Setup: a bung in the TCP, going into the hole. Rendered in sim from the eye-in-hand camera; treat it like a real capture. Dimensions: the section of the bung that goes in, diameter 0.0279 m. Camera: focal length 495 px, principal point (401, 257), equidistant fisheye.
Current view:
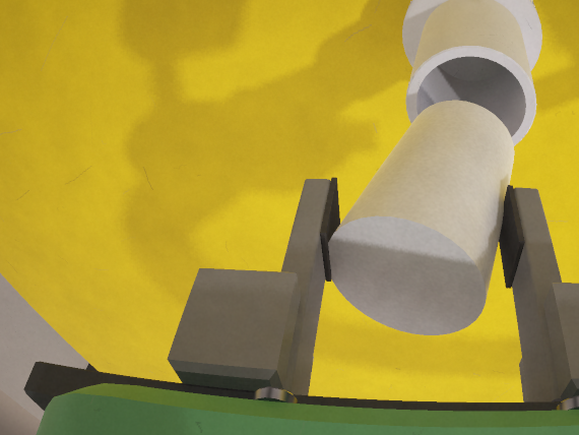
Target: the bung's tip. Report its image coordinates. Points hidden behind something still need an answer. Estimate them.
(460, 148)
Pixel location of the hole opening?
(471, 106)
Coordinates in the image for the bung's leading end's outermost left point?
(409, 141)
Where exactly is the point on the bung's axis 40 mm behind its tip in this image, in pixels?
(411, 263)
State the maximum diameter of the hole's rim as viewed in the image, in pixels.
109 px
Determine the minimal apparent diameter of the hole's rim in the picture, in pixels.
95 px
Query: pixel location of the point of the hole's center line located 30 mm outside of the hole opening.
(469, 175)
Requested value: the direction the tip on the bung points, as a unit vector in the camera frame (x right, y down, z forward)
[0.31, -0.68, 0.66]
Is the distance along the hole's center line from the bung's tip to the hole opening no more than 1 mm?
no
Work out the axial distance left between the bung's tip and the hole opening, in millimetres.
13.2 mm
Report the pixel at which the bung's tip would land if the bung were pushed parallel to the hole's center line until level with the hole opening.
(462, 121)
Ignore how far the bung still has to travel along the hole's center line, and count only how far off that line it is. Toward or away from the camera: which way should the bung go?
Toward the camera
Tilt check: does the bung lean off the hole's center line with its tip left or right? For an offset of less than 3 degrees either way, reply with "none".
right
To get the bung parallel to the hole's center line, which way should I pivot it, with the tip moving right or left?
left
